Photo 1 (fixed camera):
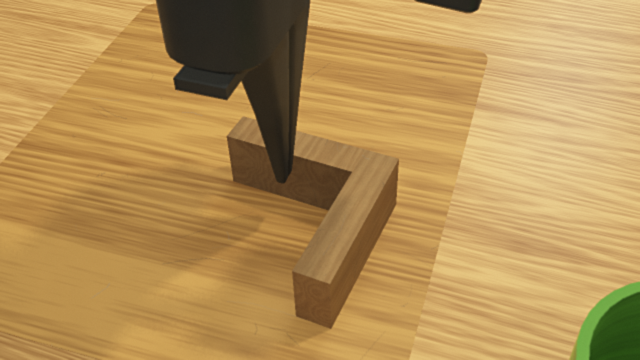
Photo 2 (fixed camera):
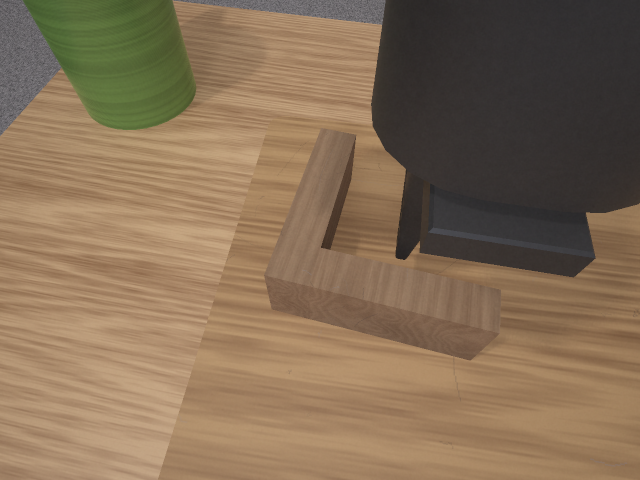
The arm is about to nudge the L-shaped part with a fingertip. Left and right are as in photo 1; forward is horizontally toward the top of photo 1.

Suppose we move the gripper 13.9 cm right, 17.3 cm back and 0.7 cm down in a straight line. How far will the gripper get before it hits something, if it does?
About 3.3 cm
